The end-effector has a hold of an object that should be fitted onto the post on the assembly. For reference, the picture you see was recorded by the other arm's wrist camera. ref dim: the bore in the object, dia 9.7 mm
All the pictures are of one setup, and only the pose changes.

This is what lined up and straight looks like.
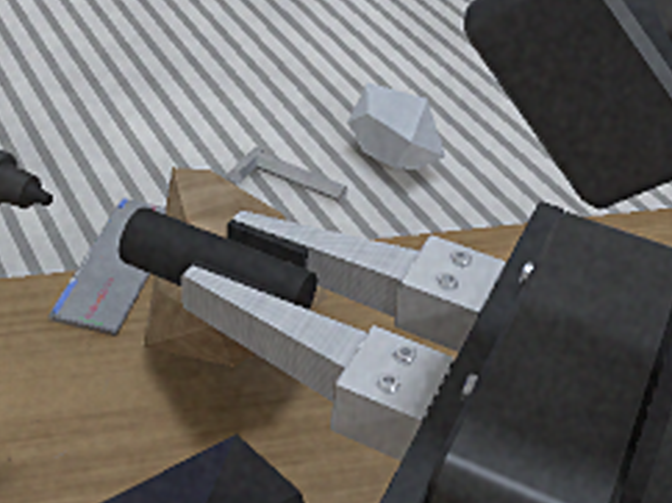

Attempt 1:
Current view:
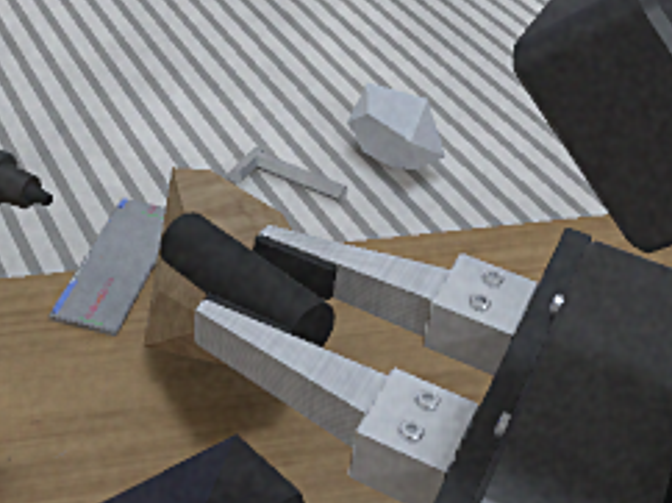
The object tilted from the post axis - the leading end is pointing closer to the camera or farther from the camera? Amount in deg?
18° farther
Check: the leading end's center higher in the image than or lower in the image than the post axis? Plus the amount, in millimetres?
3.1 mm higher
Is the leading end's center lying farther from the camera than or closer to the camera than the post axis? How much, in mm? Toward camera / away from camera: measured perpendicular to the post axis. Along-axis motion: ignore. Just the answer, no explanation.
5.1 mm farther

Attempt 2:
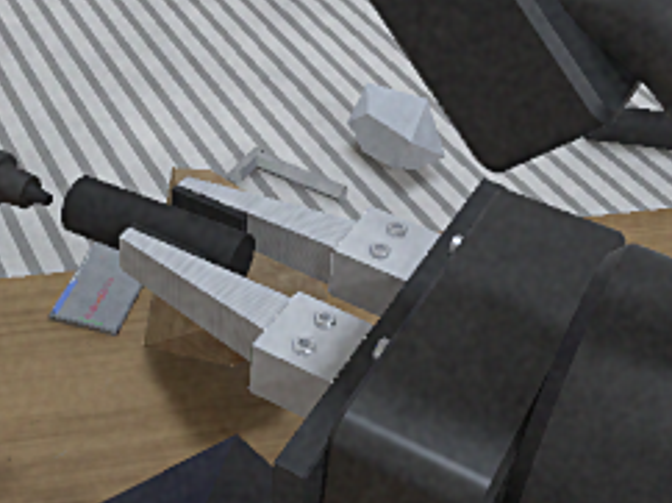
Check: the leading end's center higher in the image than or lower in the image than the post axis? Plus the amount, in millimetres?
1.8 mm higher
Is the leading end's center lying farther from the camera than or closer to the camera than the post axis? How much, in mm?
1.7 mm closer

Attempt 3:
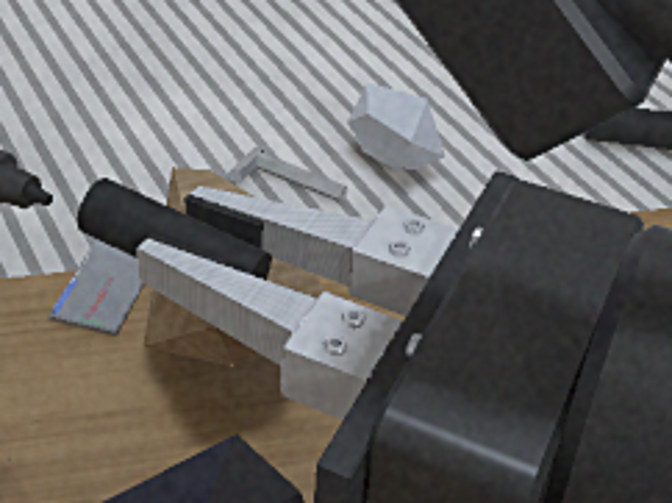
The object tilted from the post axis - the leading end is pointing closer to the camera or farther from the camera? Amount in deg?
3° closer
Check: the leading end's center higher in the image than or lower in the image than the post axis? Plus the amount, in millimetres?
2.8 mm higher
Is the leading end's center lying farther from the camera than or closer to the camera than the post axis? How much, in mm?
2.3 mm closer

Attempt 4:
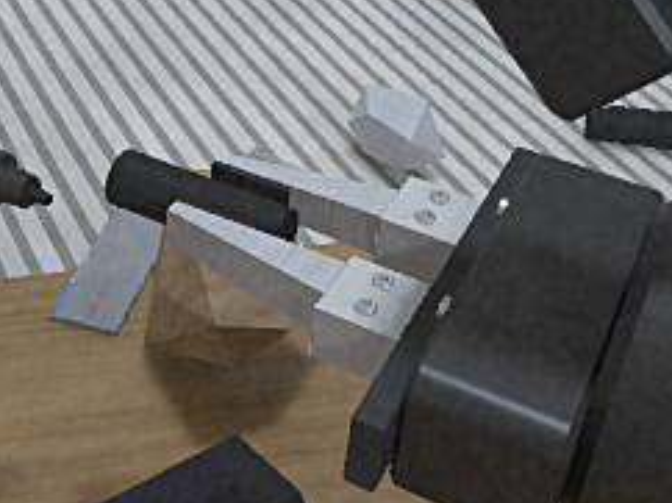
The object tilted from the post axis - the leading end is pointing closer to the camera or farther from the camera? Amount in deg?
0°
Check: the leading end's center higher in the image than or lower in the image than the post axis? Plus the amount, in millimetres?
10.7 mm higher
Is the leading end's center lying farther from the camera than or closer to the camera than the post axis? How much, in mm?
0.7 mm farther

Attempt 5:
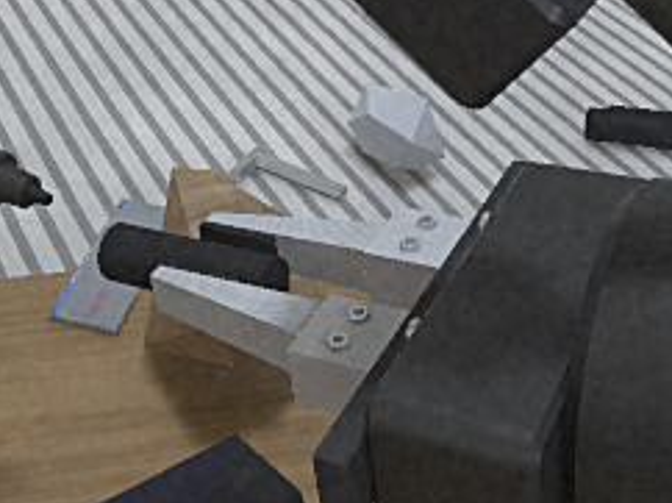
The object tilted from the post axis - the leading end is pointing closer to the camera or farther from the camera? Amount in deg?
11° farther
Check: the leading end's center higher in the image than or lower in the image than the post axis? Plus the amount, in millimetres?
4.9 mm lower
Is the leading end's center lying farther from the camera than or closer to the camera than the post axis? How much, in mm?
3.9 mm farther

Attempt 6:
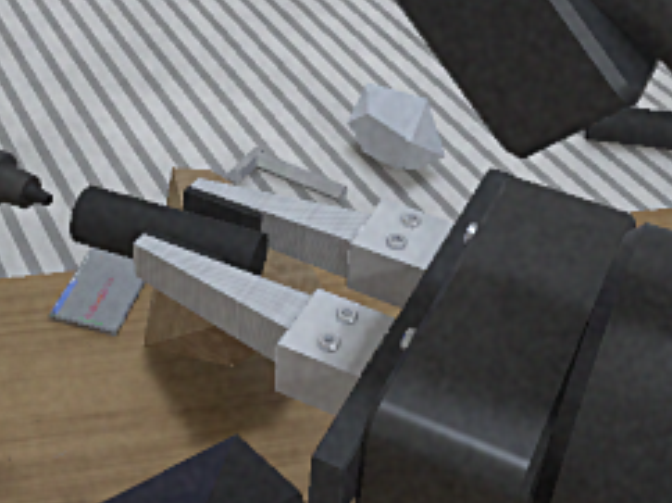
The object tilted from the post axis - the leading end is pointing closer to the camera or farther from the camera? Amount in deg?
5° closer
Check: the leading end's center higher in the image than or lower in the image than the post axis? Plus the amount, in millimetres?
0.1 mm higher
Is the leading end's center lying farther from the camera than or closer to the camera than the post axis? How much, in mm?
2.3 mm closer
